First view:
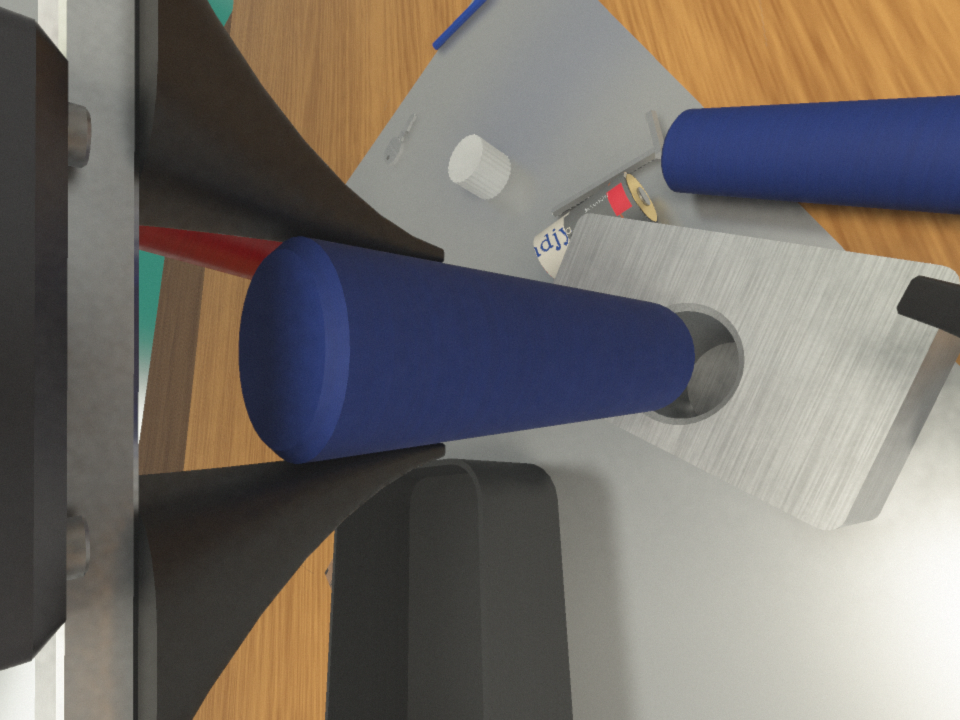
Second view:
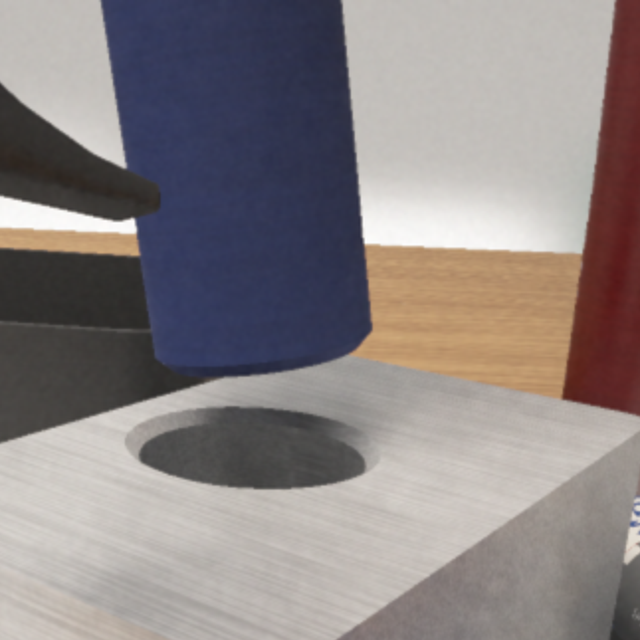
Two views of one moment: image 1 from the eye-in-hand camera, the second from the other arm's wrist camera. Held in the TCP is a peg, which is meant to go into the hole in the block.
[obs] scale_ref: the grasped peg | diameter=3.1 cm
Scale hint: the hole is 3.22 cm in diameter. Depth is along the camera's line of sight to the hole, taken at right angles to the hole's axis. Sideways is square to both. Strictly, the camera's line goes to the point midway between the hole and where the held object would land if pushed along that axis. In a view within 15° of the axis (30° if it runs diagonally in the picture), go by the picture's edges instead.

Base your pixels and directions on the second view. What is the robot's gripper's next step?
Swing the peg's rear end 10° right and 2° closer to the camera, pivoting on its tip. Move the peg 1.0 mm left and 4.9 mm closer to the camera. Then slide it straight in.

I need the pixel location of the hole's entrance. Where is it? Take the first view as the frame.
x=677, y=362

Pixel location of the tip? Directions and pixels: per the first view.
x=642, y=356

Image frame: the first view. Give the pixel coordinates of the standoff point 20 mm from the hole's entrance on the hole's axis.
x=645, y=349

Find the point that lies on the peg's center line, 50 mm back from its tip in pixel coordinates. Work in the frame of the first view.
x=531, y=354

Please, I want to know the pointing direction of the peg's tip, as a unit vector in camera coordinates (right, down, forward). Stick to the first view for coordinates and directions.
[0.70, 0.00, 0.71]

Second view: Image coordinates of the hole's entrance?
x=253, y=443

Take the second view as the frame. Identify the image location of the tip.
x=264, y=354

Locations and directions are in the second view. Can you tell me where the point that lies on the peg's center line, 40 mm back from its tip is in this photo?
x=228, y=56

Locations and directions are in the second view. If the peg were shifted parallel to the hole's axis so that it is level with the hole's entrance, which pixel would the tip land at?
x=260, y=433

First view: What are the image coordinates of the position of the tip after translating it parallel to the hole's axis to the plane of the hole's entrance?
x=661, y=364

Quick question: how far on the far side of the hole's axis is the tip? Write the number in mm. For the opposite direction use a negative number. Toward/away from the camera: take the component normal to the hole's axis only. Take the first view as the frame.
4.5

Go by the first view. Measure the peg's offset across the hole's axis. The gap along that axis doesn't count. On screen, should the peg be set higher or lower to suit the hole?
higher

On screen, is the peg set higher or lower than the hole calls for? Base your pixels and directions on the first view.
lower
